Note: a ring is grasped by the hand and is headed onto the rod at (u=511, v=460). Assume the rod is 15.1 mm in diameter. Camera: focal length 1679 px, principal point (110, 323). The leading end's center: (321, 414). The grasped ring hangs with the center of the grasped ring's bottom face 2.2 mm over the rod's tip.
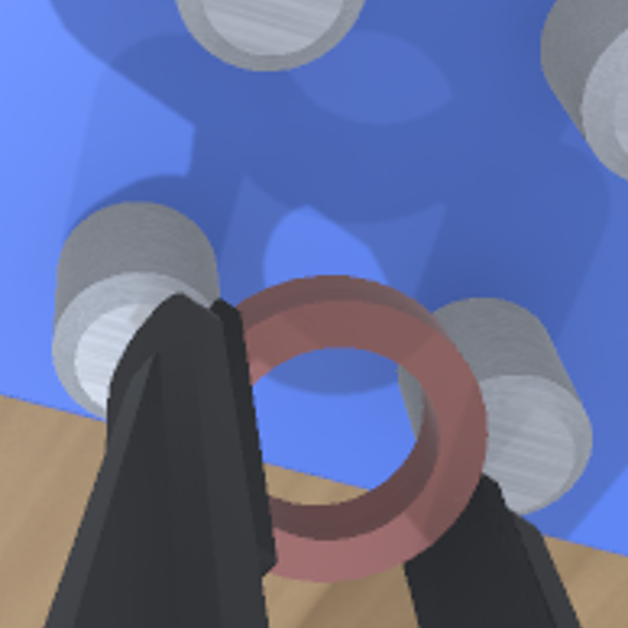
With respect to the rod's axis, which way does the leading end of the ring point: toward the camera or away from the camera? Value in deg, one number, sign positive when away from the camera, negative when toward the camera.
6

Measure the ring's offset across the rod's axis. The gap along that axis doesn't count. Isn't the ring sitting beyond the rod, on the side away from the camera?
No
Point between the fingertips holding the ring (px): (322, 434)
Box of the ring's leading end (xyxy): [174, 274, 469, 544]
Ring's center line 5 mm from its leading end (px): (331, 438)
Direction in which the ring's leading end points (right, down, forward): [-0.03, -0.36, 0.93]
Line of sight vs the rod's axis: 35°
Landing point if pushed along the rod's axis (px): (318, 400)
